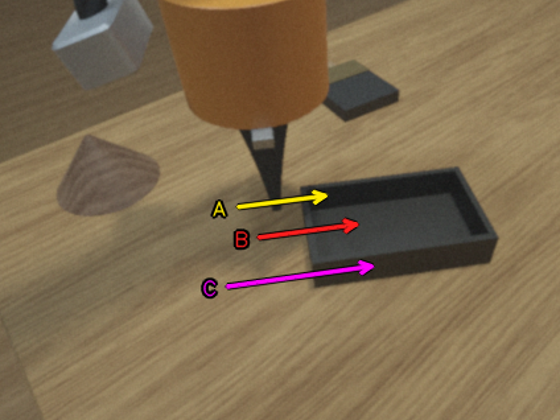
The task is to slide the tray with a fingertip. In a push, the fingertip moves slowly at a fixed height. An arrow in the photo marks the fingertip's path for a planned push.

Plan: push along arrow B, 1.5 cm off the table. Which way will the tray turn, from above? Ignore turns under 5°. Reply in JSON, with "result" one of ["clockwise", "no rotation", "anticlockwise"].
{"result": "no rotation"}

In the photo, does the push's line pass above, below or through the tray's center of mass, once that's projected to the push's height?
Through it

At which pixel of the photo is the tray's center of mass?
(391, 227)

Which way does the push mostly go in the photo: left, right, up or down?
right

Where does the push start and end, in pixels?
From (259, 237) to (355, 224)
